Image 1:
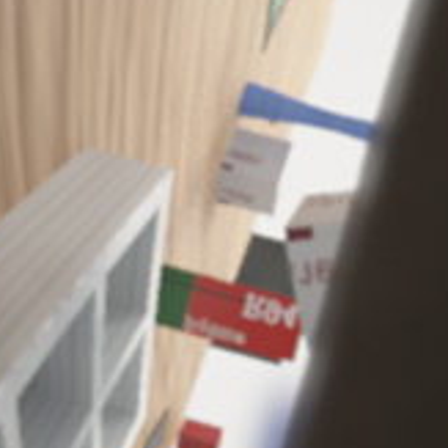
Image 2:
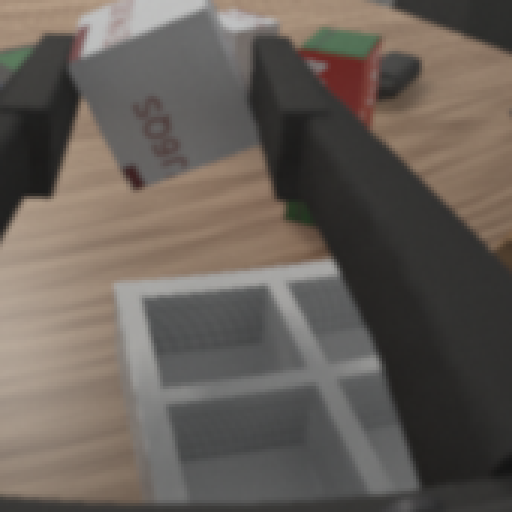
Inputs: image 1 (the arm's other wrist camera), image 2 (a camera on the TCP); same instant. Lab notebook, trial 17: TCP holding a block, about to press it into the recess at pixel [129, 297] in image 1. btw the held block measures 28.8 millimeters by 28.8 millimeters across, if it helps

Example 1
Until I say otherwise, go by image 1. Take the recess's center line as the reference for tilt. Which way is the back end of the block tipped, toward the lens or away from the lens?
Toward the lens

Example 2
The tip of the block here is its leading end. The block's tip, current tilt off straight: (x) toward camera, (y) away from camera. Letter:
y

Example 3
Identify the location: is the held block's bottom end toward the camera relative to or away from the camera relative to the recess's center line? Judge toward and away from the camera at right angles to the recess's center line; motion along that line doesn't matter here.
Away

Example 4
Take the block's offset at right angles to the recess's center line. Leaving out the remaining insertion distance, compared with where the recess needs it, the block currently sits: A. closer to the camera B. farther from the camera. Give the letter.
B

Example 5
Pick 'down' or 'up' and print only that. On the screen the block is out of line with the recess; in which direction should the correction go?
down

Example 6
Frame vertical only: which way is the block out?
Toward the top

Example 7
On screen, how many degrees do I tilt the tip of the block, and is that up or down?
20°, up

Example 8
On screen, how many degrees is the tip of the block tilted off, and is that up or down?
20°, down

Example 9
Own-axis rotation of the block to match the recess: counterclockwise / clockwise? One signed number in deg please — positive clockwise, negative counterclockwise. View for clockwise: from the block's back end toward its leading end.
-10
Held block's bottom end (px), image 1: [304, 268]
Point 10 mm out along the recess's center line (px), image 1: [175, 310]
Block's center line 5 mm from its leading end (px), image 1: [325, 266]
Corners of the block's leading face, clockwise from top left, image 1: [304, 195], [322, 300], [305, 350], [283, 227]
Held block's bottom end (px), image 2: [194, 135]
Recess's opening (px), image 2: [220, 332]
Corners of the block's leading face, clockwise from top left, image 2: [136, 129], [247, 86], [263, 143], [132, 192]
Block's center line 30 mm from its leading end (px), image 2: [139, 16]
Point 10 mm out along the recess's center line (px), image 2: [222, 295]
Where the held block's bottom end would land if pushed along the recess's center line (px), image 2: [189, 259]
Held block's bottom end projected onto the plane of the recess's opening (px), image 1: [171, 231]

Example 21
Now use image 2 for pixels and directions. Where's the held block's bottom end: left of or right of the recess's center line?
Left
